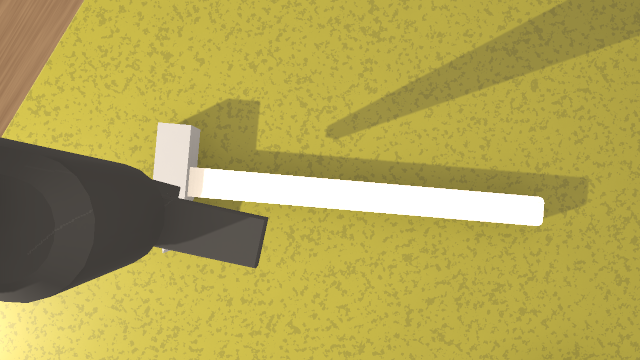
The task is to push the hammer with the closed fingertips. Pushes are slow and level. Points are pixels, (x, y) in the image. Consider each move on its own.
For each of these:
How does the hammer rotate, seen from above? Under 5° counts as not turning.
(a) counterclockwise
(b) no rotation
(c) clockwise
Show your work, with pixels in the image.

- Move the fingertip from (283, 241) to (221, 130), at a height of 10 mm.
Center of mass: (205, 179)
Looking along the push, its line passes 24 mm right of the center of mass.
Pushing on the right turns it counterclockwise.
Answer: a

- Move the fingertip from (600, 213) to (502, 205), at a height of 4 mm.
Center of mass: (205, 179)
The line of the push goes through the center of mass.
That leaves almost no lever to turn it.
Answer: b

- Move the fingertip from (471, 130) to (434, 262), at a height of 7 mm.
Center of mass: (205, 179)
Looking along the push, its line passes 156 mm left of the center of mass.
Pushing on the left turns it clockwise.
Answer: c

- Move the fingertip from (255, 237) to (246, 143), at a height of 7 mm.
Center of mass: (205, 179)
Looking along the push, its line passes 28 mm right of the center of mass.
Pushing on the right turns it counterclockwise.
Answer: a

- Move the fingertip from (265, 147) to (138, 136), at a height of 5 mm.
Center of mass: (205, 179)
Looking along the push, its line passes 24 mm right of the center of mass.
Pushing on the right turns it counterclockwise.
Answer: a

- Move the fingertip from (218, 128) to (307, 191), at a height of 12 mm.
Center of mass: (205, 179)
Looking along the push, its line passes 32 mm left of the center of mass.
Pushing on the left turns it clockwise.
Answer: c

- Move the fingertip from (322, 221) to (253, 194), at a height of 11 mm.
Center of mass: (205, 179)
Looking along the push, its line passes 2 mm right of the center of mass.
The fingertip meets that side 74° from head-on, so it slides along it, and the force ends up right of the center of mass.
That turns it counterclockwise.
Answer: a

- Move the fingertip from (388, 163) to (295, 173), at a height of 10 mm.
Center of mass: (205, 179)
Looking along the push, its line passes 2 mm left of the center of mass.
That leaves almost no lever to turn it.
Answer: b
